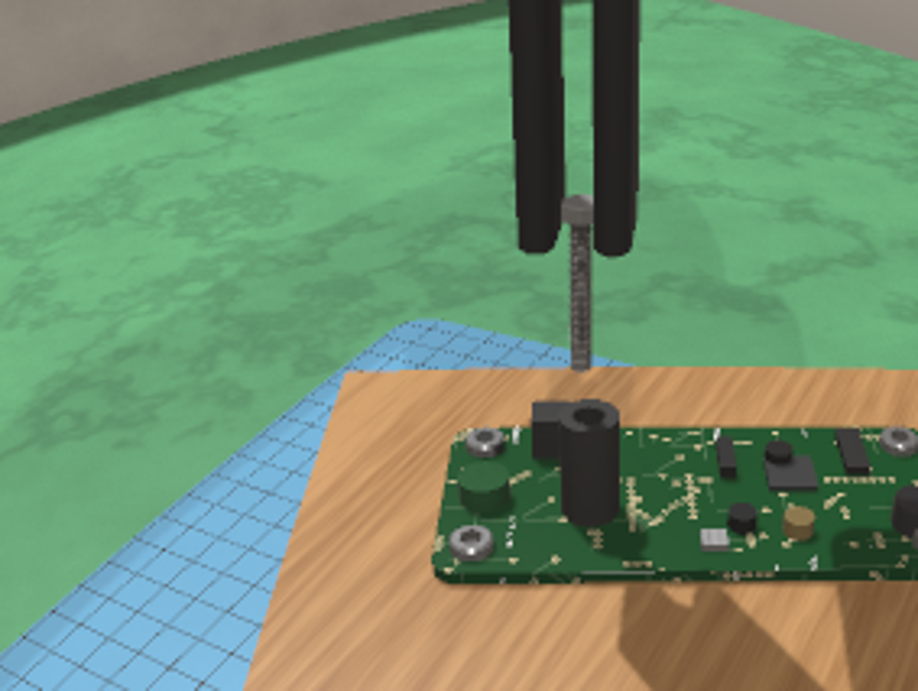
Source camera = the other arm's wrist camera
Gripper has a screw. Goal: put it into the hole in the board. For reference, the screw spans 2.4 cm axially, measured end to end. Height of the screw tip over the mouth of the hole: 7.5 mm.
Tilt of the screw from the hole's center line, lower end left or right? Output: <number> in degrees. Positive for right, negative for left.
-1

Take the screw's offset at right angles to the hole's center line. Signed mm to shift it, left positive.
-0.9 mm

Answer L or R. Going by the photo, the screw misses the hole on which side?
L
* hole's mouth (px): (589, 415)
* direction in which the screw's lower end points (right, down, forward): [-0.02, 0.76, 0.65]
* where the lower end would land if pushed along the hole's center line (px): (582, 414)
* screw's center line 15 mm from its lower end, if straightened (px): (579, 265)
